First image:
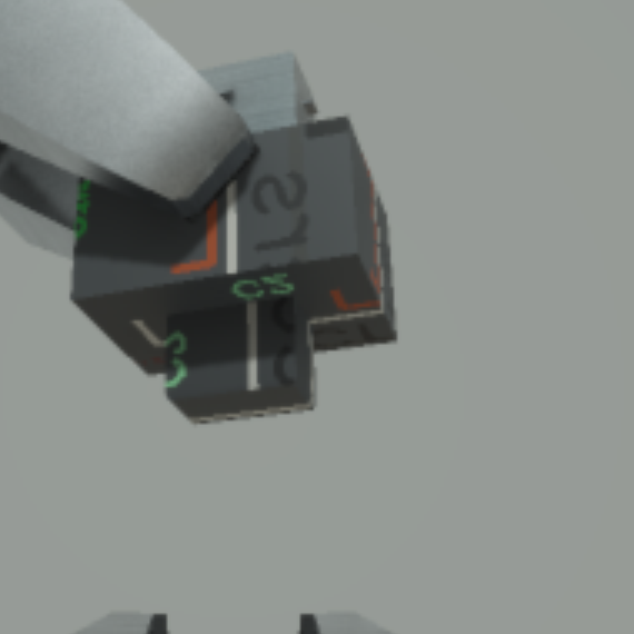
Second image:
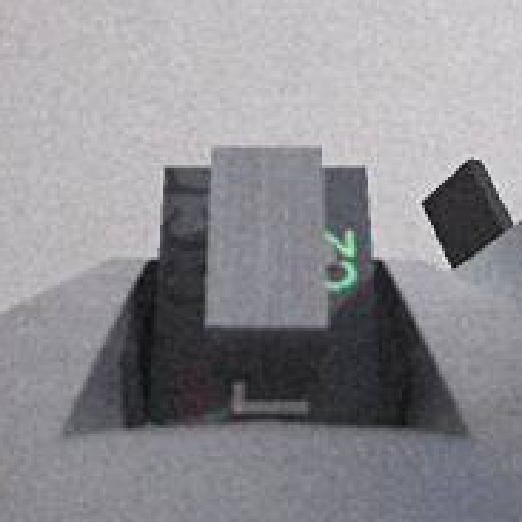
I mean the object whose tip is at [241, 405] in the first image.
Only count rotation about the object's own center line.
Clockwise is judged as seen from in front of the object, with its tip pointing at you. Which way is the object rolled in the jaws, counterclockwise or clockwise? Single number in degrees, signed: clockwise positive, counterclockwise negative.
0.0
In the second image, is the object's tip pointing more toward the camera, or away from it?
Away
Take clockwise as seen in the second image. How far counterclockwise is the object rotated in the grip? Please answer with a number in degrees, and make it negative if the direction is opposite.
0.0
